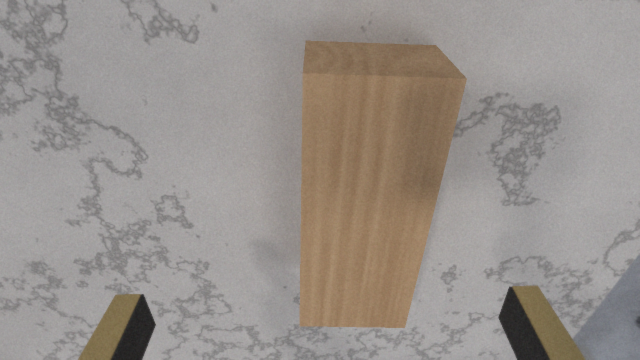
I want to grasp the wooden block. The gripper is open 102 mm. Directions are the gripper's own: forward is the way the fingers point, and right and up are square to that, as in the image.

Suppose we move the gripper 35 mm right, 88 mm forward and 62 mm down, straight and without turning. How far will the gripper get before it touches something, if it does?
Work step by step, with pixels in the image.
Path of the gripper's tip: (326, 306) to (386, 248)
Height above the table: 74 mm to -14 mm
After 95 mm, a finger hits the table at (282, 265).
Answer: About 95 mm

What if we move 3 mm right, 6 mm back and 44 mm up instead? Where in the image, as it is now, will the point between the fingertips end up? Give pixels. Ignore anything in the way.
(336, 192)

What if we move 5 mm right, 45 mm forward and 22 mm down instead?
(336, 251)
